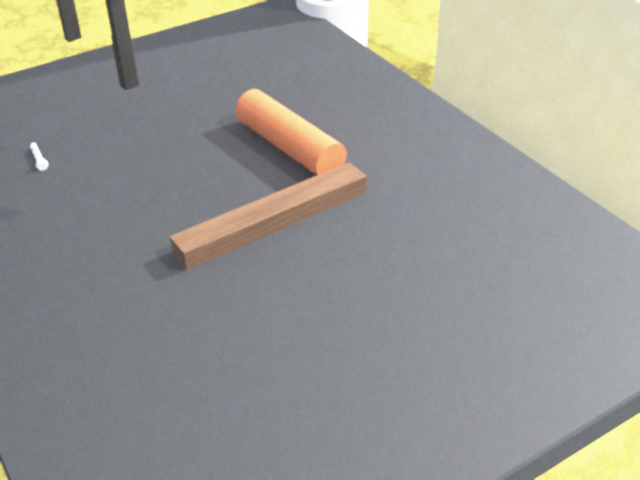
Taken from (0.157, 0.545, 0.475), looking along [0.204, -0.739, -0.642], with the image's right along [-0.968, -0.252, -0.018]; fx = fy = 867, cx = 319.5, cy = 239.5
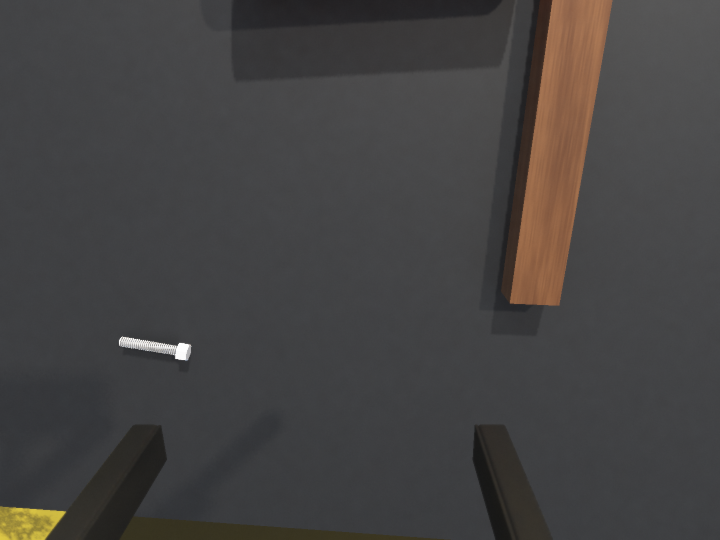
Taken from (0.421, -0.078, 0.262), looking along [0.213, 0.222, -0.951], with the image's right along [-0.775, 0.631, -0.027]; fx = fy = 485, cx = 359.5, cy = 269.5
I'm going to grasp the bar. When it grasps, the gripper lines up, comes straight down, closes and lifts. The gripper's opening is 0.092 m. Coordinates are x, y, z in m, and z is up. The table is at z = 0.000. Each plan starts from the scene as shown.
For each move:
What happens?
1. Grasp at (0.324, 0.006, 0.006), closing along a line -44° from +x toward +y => A finger hits the bar on the way in.
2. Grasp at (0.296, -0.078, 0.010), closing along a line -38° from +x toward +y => A finger hits the rod on the way in.
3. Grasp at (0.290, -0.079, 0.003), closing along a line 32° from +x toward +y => A finger hits the bar on the way in.
